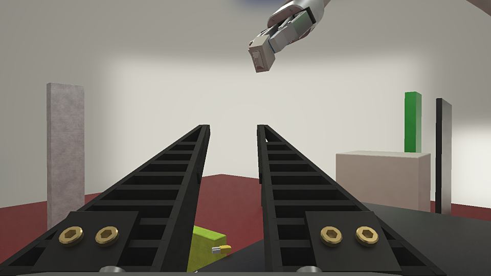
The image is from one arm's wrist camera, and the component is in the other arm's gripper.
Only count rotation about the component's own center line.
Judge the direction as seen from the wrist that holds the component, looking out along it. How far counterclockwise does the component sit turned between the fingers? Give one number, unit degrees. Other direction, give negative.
16.9
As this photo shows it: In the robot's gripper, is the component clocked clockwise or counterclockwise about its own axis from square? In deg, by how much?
clockwise, 16.9 degrees
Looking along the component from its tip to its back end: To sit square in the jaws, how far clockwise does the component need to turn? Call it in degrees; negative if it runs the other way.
-16.9
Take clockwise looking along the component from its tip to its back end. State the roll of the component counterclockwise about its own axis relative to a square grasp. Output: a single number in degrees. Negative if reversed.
-16.9
